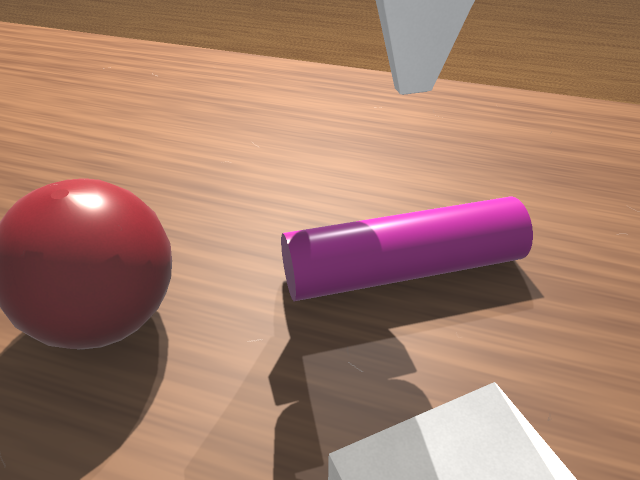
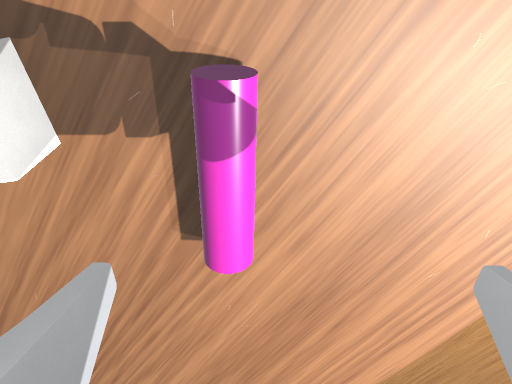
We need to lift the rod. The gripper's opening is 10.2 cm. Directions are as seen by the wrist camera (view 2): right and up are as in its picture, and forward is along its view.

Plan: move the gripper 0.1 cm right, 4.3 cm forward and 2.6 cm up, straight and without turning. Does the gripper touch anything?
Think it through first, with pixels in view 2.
Path of the gripper's tip: (294, 275) to (284, 184)
Height above the table: 10.3 cm to 5.3 cm
Nothing is in the way.
Answer: No.

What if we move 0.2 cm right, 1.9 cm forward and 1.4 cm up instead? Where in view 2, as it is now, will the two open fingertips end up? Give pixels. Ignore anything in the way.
(142, 219) and (449, 221)

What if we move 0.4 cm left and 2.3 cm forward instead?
(128, 258) and (423, 260)

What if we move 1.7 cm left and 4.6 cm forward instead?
(117, 248) and (366, 250)

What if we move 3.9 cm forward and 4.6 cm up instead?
(153, 134) and (415, 134)
